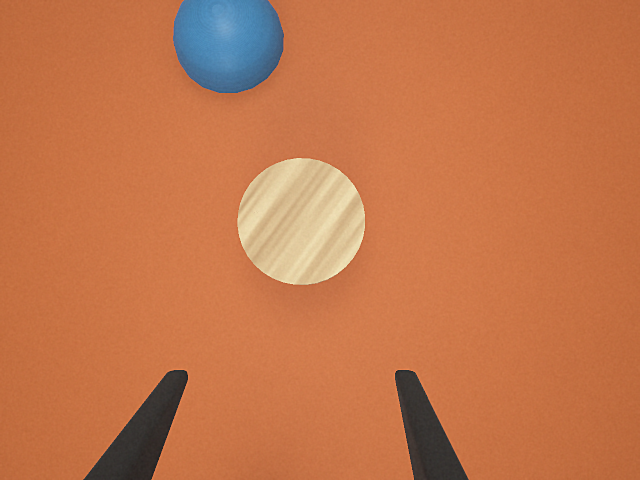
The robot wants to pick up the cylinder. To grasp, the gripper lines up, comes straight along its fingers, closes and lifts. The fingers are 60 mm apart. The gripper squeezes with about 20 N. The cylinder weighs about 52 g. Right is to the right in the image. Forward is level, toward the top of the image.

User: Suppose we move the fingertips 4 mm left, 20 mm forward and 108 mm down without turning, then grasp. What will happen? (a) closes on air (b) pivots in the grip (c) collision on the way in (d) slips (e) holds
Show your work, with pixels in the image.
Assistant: Open fingertips: [241, 298] and [357, 298]
Their height above the table: 8 mm
Way in: clear.
Between the pads: nothing. They close 5 mm to the side of it.
Answer: a

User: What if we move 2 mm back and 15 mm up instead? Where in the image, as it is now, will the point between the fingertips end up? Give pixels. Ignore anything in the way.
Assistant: [287, 394]

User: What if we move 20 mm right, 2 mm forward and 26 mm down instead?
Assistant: [353, 356]

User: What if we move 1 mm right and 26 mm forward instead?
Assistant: [295, 285]
